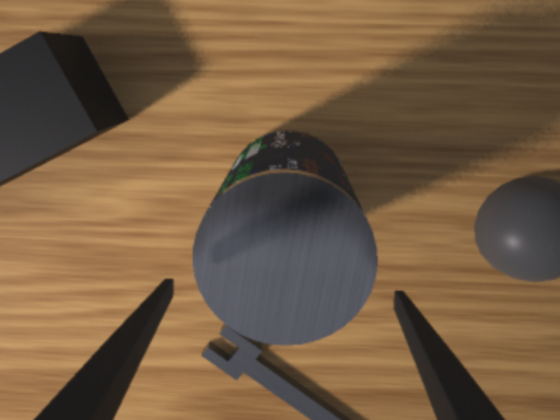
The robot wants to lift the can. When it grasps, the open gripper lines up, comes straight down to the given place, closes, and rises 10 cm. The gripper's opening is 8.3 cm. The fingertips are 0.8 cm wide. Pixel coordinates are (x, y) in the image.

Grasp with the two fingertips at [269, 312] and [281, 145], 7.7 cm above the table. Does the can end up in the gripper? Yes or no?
Yes
